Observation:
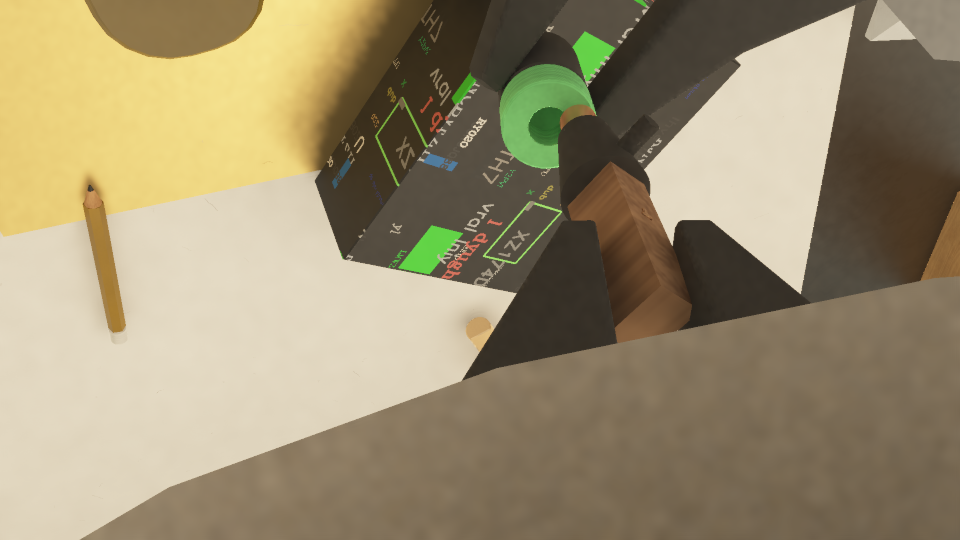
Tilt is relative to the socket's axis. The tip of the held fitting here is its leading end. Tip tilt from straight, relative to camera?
5° toward the camera.

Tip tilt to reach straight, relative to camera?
5° away from the camera.

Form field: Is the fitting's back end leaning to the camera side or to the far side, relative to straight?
The back end leans 5° to the far side.

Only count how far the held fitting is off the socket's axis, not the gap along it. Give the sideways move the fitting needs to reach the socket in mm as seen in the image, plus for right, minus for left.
-4.3 mm

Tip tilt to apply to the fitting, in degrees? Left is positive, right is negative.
-3°
